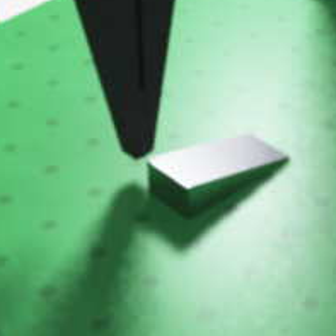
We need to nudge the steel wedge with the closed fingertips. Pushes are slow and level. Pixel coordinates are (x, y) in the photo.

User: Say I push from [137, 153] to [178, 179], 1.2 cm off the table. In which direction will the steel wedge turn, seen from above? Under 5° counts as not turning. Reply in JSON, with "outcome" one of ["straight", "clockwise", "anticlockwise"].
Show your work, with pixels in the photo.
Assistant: In the photo, it goes mostly right.
The center of mass is at [208, 172]. Projected to the push's height, it's at [208, 165].
The push's line passes below the center of mass.
Pushing right, below the center of mass, turns it counterclockwise.
Answer: {"outcome": "anticlockwise"}
